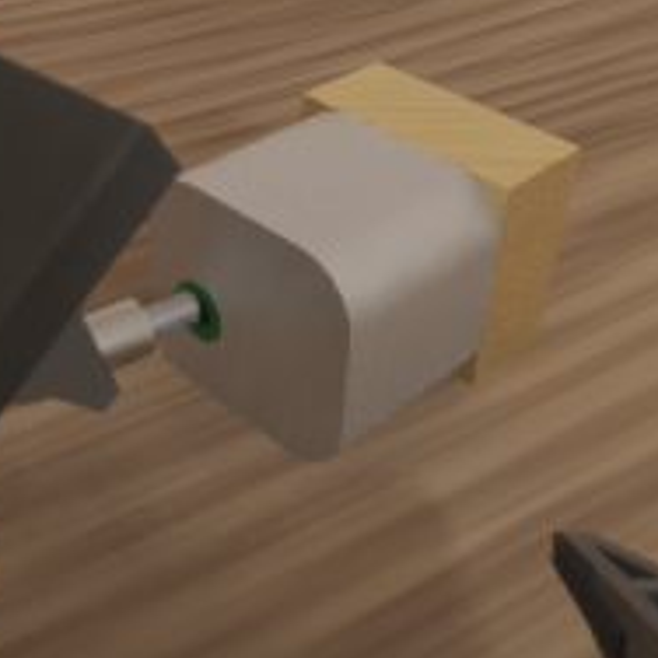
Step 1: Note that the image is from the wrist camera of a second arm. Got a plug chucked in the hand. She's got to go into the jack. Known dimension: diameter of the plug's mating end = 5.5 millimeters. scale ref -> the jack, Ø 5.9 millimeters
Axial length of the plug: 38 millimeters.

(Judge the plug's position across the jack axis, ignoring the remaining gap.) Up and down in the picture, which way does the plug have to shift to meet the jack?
Down
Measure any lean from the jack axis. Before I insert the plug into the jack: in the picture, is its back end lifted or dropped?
Lifted
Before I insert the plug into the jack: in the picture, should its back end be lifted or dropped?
Dropped
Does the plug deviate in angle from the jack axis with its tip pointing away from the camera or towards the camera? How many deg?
Towards, 5.1 degrees
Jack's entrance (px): [198, 311]
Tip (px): [194, 304]
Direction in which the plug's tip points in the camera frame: [0.79, -0.34, 0.51]
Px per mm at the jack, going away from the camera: 3.1
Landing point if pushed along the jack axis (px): [198, 302]
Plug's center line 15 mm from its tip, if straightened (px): [124, 342]
